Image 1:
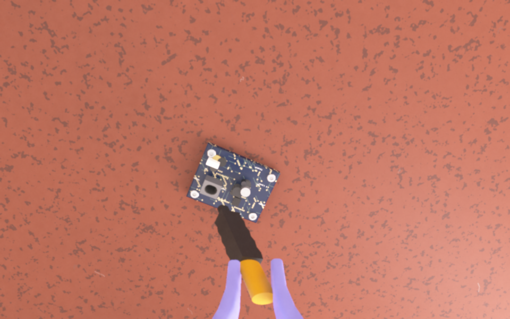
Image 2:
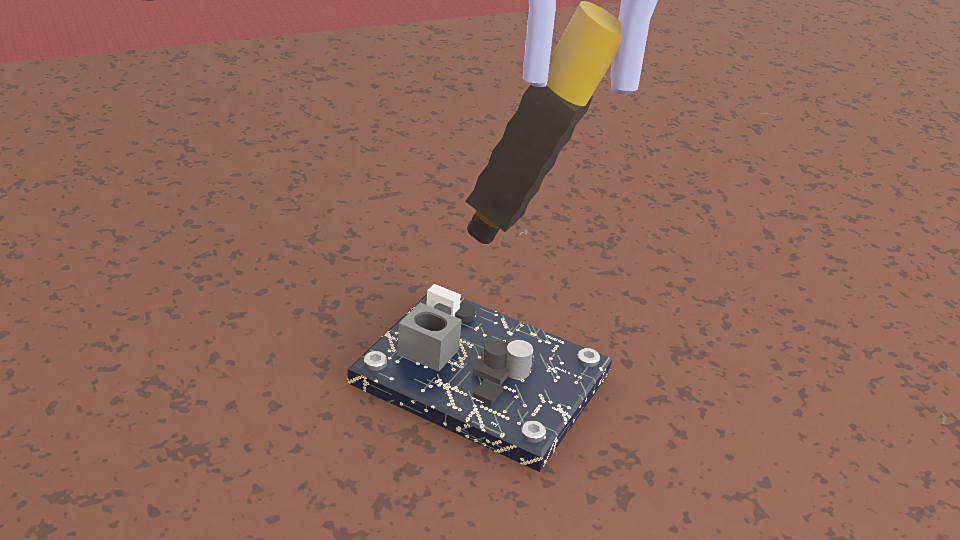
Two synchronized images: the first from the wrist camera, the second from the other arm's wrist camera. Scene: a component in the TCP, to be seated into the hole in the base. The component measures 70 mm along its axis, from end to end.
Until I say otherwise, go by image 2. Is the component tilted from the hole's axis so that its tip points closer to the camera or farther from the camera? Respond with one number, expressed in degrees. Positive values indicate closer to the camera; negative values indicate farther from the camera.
-10

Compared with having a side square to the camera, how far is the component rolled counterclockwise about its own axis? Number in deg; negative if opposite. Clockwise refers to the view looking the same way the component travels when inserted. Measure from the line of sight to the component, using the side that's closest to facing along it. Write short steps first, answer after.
Across its tip, its midline runs from [468, 225] to [491, 243]
Square to the camera, that would run from [467, 226] to [492, 241]
So it's rolled about 12° clockwise
Answer: -12

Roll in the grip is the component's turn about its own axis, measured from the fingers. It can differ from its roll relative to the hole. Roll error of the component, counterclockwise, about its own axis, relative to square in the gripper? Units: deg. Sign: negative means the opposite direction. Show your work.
Across its tip, its midline runs from [468, 225] to [491, 243]
Square in the fingers, that would run from [466, 229] to [493, 238]
So it's rolled about 28° clockwise
Answer: -28

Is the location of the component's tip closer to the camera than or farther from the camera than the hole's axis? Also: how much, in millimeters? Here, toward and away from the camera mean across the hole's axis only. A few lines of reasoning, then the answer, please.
Image 2: tip at [479, 234], hole at [430, 321]
Image 1: tip at [222, 208], hole at [210, 189]
Let g be the gap along the axis, d the offset away from image 2's camera, and s the offset to the right in image 2
s ≈ 11.2 mm
In image 2 it looks 23.4 mm out along the axis: 0.78 g + 0.63 d - 0.02 s = 23.4
In image 1 it looks 9.3 mm out along the axis: 0.4 g - 0.86 d - 0.33 s = 9.3
Solving: g = 30.9 mm, d = -0.7 mm
Answer: 0.7 mm closer

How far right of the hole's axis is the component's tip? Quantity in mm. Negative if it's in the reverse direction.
11.2

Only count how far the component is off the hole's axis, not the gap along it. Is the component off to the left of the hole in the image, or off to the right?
It's off to the right.
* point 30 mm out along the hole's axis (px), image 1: [205, 207]
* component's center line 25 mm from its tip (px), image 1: [234, 233]
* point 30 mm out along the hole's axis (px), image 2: [436, 231]
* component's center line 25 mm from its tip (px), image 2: [518, 166]
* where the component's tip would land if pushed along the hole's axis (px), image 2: [470, 326]
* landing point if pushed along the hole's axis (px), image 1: [226, 189]
